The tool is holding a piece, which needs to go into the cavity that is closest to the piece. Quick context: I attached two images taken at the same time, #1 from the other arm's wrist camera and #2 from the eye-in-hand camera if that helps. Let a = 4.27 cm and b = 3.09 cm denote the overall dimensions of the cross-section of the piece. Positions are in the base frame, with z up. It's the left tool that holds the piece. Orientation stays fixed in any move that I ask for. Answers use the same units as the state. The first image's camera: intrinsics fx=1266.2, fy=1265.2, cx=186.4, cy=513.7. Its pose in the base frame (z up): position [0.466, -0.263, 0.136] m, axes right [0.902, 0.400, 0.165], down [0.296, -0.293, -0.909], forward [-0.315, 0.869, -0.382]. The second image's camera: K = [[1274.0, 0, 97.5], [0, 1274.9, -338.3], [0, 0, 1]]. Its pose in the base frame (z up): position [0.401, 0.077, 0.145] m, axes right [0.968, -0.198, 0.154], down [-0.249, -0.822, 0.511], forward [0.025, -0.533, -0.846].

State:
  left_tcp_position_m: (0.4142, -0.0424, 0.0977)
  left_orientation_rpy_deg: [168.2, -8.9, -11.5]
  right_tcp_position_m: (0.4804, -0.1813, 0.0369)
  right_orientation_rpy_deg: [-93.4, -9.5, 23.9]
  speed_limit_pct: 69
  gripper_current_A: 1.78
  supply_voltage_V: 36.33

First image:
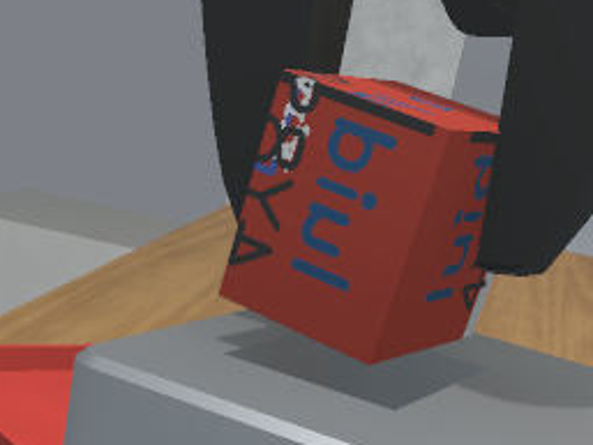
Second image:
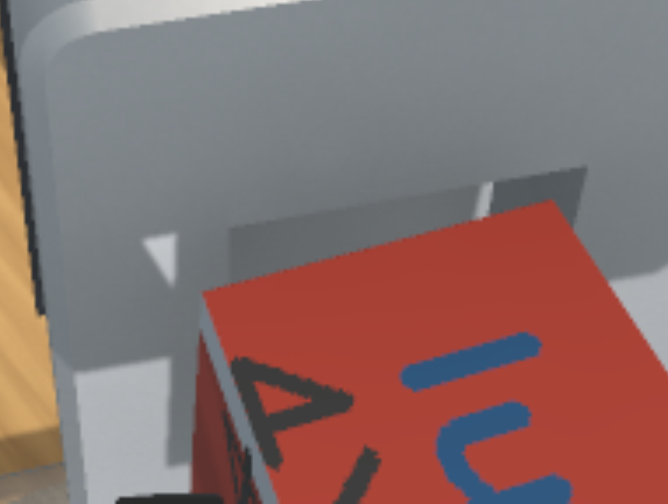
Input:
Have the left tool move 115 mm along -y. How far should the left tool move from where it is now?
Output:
(0.0000, -0.1150, 0.0000)
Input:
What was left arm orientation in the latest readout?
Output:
[168.2, -8.9, -11.5]
